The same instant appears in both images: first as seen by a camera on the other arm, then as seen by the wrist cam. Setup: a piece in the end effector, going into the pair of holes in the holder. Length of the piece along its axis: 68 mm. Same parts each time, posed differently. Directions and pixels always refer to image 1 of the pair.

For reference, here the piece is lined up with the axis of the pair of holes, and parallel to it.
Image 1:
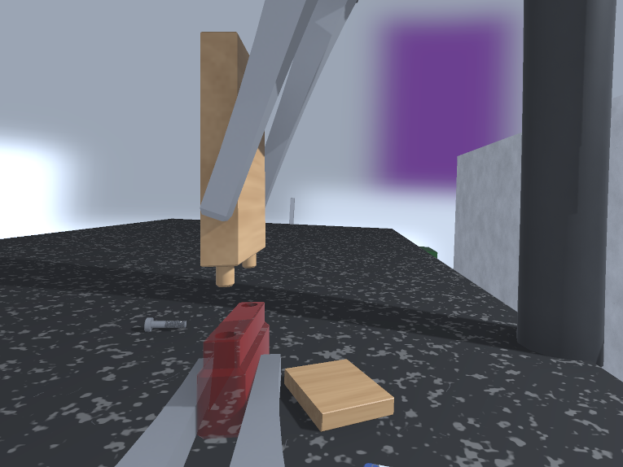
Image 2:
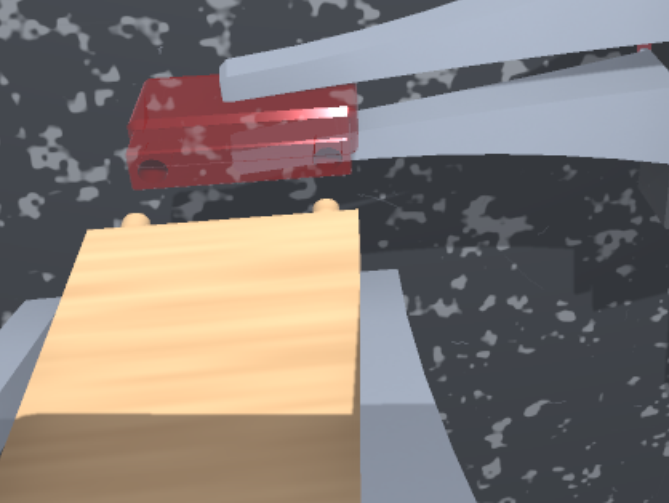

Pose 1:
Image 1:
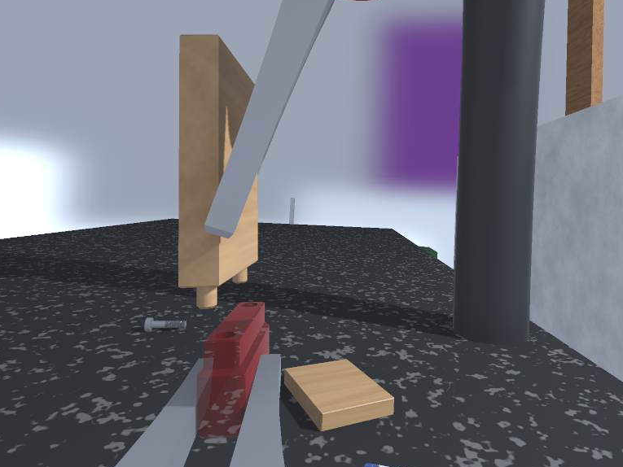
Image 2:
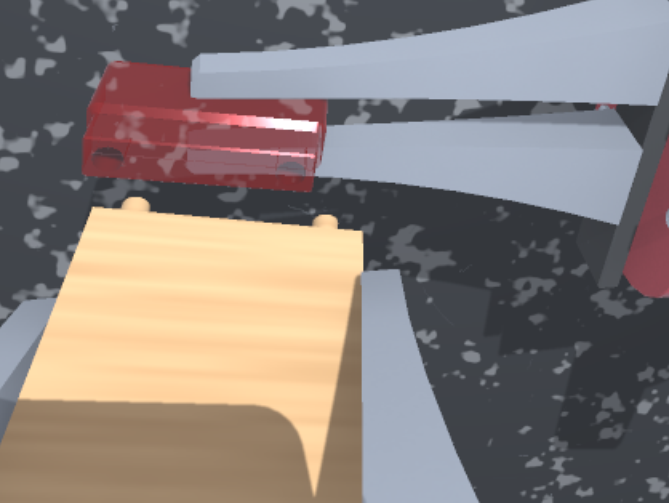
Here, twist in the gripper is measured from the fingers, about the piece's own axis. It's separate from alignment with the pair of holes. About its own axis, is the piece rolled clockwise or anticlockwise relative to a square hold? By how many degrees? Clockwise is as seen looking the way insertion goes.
clockwise, 13°

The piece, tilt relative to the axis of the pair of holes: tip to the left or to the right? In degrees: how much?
0°

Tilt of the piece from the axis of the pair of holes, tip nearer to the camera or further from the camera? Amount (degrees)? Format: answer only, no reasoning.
0°

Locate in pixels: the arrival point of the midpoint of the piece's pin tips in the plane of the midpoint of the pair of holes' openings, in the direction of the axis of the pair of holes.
(225, 325)

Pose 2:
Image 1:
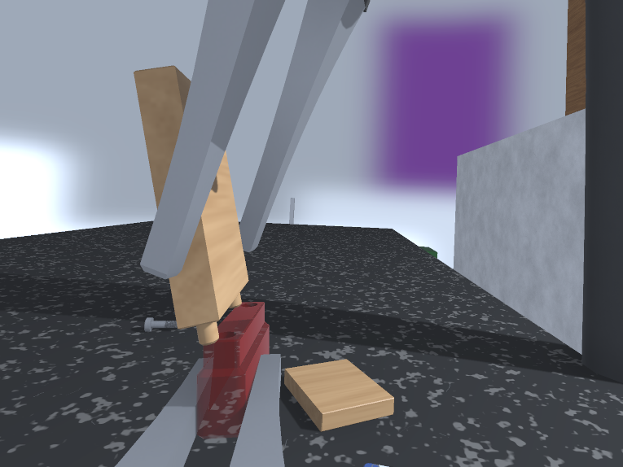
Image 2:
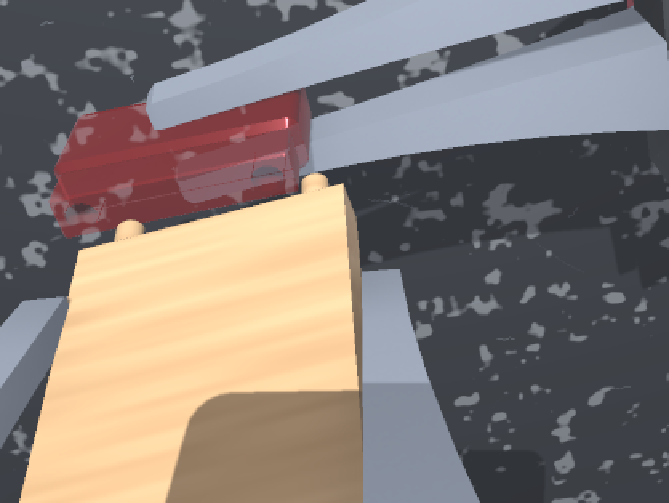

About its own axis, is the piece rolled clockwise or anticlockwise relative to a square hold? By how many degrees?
anticlockwise, 11°

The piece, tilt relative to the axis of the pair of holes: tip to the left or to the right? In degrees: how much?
right, 9°

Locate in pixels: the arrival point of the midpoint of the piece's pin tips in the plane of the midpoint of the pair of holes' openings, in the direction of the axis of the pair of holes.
(223, 326)
